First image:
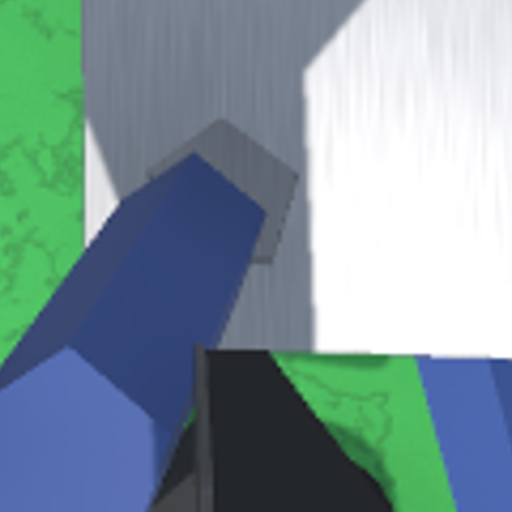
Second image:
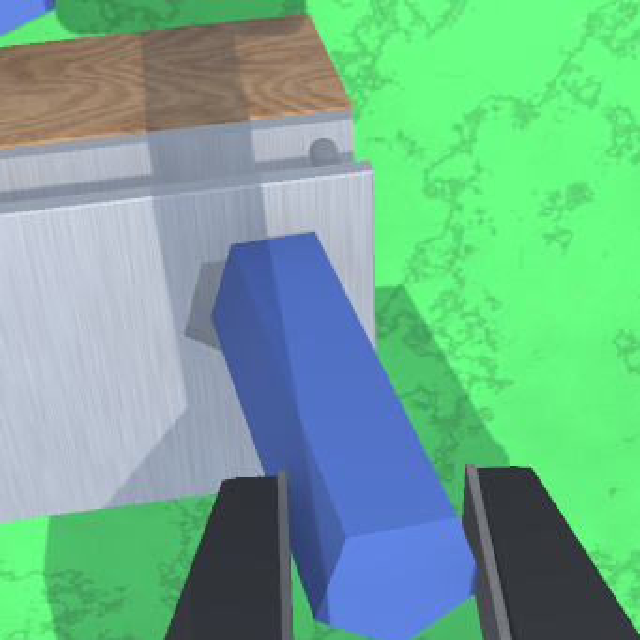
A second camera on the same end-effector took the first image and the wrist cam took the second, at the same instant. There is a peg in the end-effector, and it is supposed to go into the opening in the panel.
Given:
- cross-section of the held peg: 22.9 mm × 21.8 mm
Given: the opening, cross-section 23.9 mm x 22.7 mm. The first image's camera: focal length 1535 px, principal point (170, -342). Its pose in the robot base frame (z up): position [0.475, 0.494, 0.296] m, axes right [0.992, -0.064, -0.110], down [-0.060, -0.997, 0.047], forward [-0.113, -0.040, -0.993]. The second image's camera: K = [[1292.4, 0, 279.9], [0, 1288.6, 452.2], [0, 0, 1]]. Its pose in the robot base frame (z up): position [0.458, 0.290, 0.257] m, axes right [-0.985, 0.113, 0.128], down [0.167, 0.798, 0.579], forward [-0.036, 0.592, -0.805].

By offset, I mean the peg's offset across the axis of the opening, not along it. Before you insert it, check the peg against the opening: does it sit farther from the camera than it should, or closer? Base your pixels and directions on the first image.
Farther

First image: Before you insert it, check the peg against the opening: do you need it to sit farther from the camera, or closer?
Closer

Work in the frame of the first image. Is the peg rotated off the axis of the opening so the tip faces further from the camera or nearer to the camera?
nearer

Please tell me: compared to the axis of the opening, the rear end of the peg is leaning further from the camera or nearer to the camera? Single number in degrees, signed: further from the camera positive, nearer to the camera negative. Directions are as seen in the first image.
2

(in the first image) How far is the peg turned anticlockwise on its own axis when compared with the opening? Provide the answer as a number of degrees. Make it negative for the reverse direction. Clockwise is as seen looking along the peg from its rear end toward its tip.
-1

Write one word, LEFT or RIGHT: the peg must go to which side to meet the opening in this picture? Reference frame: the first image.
RIGHT

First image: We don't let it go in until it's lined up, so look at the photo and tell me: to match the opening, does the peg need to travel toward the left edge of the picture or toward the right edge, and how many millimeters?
Toward the right edge, 3 mm

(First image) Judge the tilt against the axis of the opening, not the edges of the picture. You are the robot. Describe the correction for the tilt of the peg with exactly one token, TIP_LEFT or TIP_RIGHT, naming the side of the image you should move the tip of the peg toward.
TIP_LEFT

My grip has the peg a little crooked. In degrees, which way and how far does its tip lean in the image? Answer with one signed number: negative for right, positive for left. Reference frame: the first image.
-5°

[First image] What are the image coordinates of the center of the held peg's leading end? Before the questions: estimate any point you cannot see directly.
(193, 230)

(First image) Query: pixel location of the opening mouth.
(222, 198)

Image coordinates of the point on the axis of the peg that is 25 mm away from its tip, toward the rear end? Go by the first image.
(159, 292)

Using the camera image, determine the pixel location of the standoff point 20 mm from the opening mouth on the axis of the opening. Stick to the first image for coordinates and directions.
(211, 243)

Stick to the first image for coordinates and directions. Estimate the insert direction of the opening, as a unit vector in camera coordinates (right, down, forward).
[0.11, 0.03, 0.99]

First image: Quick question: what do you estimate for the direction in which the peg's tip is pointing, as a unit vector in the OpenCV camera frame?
[0.20, 0.02, 0.98]

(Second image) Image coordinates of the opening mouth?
(250, 308)

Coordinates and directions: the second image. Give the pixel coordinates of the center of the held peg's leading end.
(275, 288)

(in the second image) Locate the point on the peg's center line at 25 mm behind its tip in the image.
(311, 372)

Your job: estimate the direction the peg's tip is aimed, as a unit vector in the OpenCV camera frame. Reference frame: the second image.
[-0.22, -0.62, 0.75]

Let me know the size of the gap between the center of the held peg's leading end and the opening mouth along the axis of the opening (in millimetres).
2 mm

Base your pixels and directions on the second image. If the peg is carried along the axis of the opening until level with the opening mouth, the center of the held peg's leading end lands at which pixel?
(274, 283)

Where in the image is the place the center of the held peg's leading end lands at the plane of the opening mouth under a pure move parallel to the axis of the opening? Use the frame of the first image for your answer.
(194, 226)
